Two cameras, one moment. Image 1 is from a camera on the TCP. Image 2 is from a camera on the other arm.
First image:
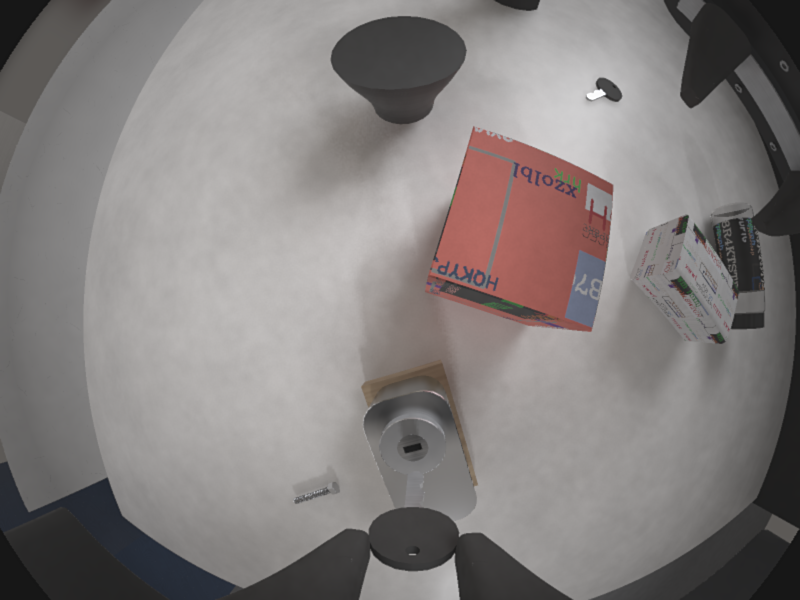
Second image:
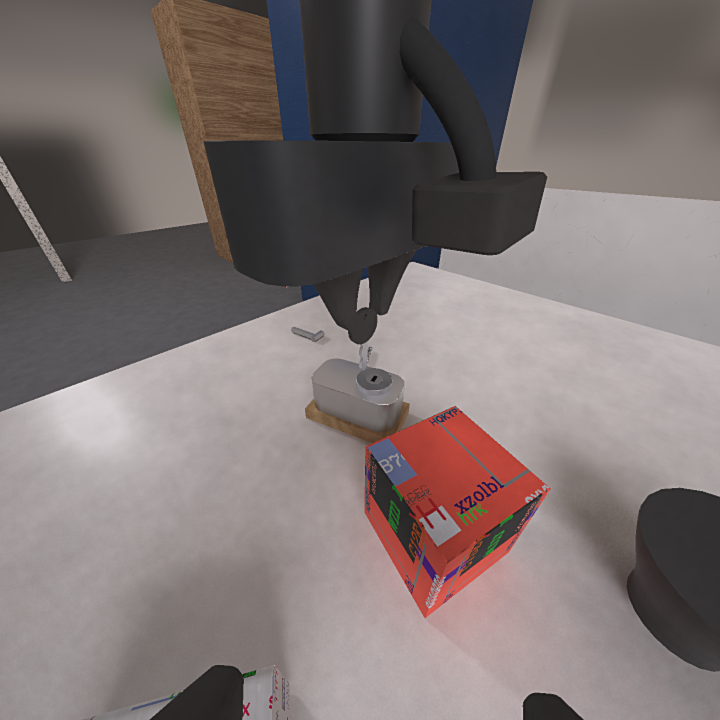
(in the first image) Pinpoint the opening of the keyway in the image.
(412, 448)

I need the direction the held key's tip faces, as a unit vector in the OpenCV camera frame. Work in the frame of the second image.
[0.00, 0.81, 0.58]

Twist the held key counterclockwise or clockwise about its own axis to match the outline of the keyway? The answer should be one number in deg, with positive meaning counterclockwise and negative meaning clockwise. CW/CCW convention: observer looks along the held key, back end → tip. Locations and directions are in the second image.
18.3

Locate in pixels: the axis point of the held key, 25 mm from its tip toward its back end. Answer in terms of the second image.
(363, 342)

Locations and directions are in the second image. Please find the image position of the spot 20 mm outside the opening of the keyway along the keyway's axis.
(374, 357)

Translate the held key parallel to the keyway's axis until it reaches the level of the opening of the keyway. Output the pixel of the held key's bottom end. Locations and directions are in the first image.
(416, 468)

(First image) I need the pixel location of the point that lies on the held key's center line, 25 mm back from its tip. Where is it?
(414, 510)

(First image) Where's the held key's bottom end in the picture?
(416, 474)

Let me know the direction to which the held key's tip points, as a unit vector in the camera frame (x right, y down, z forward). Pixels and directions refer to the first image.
[0.07, 0.05, 1.00]

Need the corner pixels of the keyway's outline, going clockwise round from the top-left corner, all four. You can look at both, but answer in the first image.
(402, 447), (420, 442), (422, 449), (405, 453)

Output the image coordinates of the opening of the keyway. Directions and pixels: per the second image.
(374, 378)

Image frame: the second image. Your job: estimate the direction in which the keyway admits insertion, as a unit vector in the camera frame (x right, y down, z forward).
[0.00, 0.81, 0.58]

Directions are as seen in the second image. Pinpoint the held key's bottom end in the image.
(362, 369)

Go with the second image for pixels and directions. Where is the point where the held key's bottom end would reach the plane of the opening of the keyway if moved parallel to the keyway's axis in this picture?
(362, 374)

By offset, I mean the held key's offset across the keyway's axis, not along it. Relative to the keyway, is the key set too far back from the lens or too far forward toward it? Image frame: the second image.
Too far back from the lens, 5.3 mm.

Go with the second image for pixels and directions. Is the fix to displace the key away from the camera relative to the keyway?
No
